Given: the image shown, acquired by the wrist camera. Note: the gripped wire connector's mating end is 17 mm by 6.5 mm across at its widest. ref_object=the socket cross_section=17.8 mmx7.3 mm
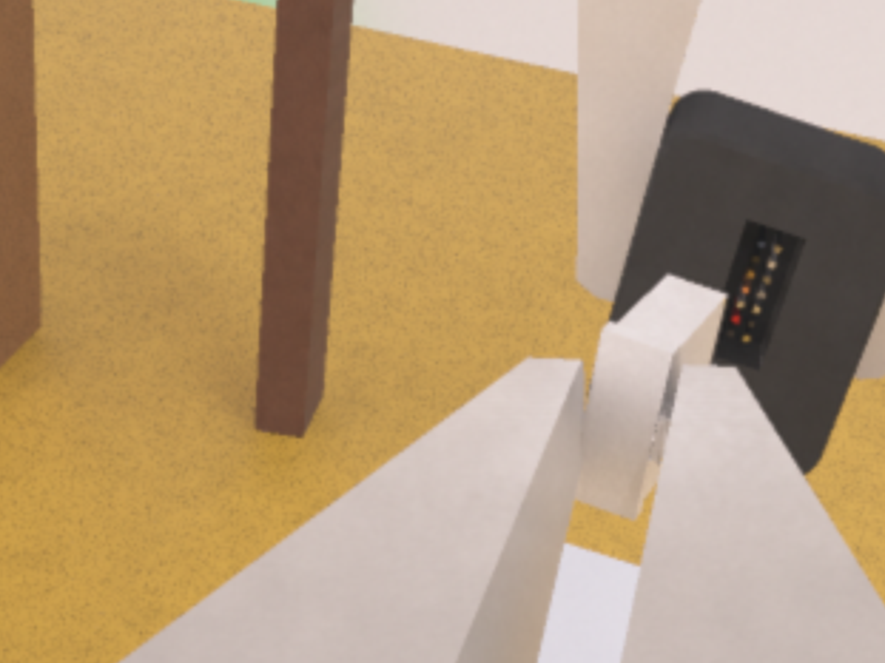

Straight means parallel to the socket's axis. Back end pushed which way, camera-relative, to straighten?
Away from the camera.
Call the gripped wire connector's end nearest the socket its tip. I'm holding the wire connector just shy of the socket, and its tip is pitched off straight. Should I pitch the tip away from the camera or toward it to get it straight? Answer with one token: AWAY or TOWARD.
TOWARD
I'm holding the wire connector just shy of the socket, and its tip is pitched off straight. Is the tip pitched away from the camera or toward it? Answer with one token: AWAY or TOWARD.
AWAY
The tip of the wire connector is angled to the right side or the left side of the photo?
It is angled to the right side.
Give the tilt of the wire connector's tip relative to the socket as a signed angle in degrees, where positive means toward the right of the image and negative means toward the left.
+14°
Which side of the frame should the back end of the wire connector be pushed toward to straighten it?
Right
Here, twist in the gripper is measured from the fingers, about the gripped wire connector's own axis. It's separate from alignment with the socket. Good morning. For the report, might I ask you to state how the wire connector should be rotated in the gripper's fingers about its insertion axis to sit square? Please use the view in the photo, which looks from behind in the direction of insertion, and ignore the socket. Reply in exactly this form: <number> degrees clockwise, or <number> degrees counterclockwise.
12 degrees counterclockwise
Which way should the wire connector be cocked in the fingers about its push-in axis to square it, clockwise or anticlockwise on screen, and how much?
anticlockwise, 12°
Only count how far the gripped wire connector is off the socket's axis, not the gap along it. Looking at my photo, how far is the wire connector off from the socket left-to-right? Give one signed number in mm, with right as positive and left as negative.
-7.1 mm
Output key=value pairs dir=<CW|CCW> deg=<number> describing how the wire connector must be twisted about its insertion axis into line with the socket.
dir=CW deg=4
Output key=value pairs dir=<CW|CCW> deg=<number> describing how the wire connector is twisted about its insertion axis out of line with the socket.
dir=CCW deg=4
